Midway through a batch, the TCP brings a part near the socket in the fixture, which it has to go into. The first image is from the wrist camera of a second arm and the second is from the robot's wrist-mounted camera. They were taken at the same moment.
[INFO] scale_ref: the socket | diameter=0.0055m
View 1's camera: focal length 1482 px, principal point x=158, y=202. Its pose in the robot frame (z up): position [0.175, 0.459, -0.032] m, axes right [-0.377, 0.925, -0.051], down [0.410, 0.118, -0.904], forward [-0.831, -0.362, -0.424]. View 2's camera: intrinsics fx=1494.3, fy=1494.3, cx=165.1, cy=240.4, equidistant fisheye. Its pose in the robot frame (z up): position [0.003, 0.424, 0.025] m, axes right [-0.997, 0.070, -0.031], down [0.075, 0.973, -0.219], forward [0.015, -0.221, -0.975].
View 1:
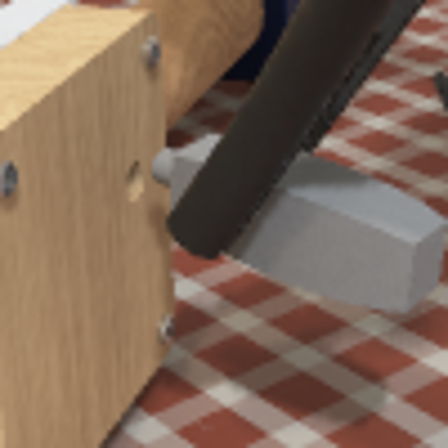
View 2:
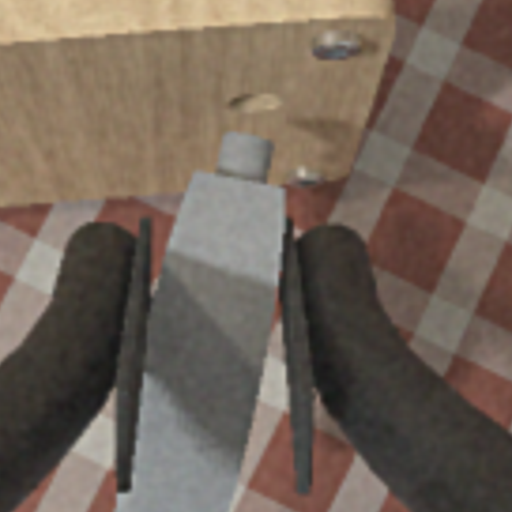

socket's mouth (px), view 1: x=134, y=181
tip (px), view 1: x=162, y=165
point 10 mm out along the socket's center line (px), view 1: x=199, y=189
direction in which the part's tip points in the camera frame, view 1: [-0.79, -0.31, 0.53]
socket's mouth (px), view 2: x=253, y=103
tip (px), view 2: x=249, y=139
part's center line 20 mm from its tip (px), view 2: x=208, y=337
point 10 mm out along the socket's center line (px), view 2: x=262, y=197
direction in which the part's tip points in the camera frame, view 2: [0.20, -0.97, 0.11]
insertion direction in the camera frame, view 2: [-0.07, -0.97, 0.22]
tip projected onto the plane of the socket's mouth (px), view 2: x=245, y=93
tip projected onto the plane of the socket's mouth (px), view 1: x=130, y=161
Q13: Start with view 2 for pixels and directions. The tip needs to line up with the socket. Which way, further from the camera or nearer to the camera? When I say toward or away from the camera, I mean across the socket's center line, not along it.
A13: further
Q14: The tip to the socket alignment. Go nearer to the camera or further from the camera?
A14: further
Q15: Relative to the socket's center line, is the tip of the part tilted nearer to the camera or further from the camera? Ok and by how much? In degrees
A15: nearer, 5 deg
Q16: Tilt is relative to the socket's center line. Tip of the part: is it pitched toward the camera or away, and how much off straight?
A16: Toward, 5°
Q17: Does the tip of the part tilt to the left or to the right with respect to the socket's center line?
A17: right
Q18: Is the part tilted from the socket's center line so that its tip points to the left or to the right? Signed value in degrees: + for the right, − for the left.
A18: 16
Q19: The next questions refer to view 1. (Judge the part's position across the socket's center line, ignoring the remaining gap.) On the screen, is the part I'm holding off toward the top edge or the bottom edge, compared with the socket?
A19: top
